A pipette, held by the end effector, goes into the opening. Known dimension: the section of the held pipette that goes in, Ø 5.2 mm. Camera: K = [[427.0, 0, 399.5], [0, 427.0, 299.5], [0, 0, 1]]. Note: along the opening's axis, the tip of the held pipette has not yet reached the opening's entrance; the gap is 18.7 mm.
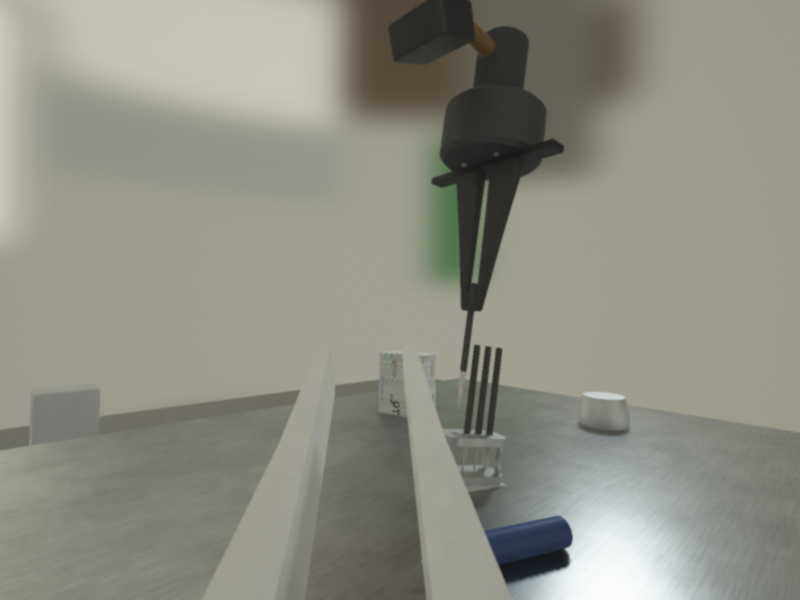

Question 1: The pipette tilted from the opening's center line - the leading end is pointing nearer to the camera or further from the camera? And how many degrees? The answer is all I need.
0°

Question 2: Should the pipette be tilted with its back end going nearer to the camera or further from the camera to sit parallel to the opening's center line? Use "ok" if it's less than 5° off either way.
ok

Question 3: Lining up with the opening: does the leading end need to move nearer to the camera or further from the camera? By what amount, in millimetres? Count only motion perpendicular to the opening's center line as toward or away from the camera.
Unclear from this view: probably between 5.0 mm nearer and 10.0 mm further. I'd look again from closer, or from another side.

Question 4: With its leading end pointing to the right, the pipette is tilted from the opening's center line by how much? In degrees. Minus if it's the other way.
0
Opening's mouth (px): [455, 433]
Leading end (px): [458, 408]
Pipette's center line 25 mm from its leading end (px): [462, 375]
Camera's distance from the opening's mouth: 34.2 cm
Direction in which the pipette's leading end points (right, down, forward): [-0.14, 0.99, -0.07]
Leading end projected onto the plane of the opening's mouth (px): [455, 433]
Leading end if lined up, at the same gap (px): [458, 408]
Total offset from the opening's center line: 0.5 mm
